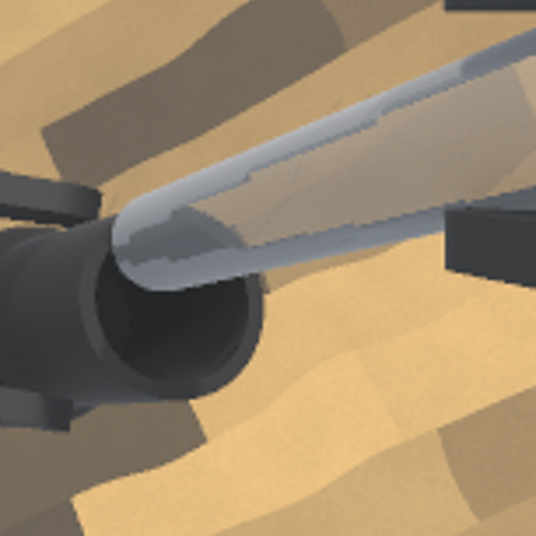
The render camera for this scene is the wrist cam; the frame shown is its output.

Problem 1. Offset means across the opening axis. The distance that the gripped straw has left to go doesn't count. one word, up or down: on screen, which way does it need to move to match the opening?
down
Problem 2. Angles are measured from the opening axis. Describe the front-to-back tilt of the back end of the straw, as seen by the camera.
Leaning toward the camera
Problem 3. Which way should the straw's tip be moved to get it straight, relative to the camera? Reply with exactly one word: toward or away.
toward
